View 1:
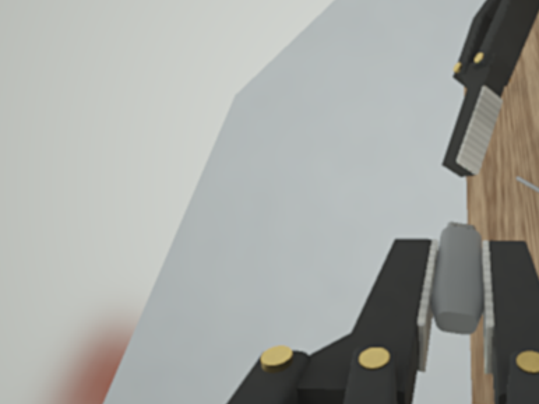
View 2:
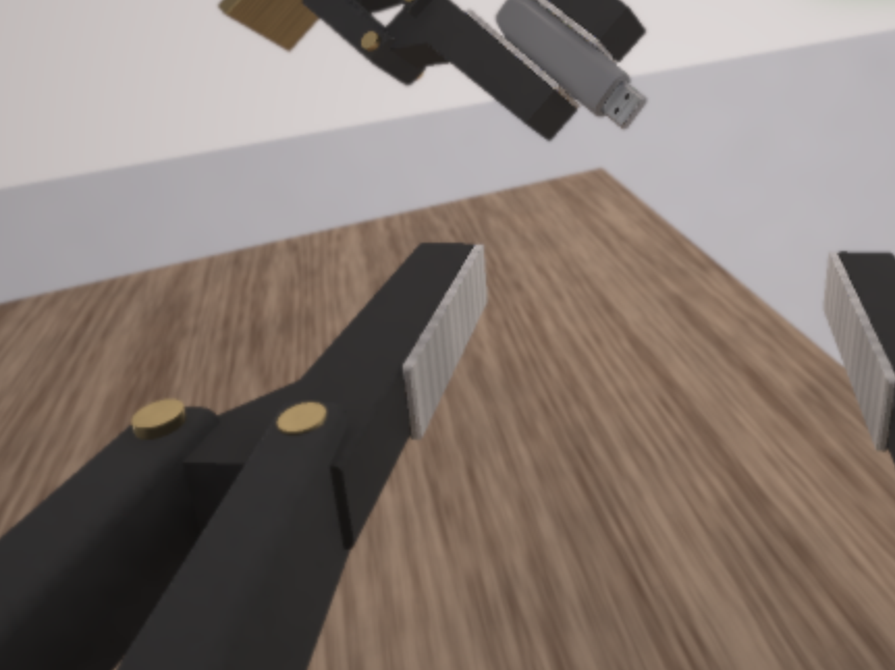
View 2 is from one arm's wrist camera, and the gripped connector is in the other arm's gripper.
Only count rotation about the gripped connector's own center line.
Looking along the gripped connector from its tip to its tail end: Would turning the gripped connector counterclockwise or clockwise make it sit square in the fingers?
clockwise

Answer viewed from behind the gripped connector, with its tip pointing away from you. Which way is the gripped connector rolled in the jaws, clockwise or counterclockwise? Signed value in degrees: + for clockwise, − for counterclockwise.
8
